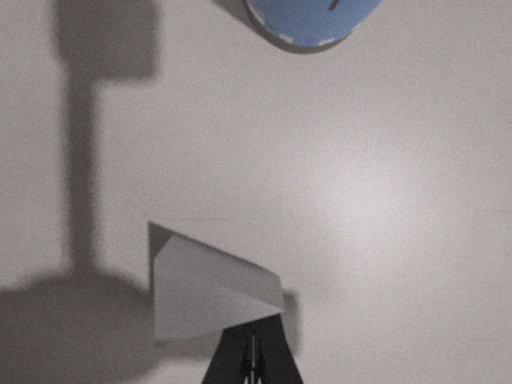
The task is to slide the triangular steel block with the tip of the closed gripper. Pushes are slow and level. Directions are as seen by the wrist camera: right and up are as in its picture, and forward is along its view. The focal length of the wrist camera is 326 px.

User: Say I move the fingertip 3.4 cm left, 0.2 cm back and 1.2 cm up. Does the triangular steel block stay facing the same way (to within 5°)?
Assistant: No
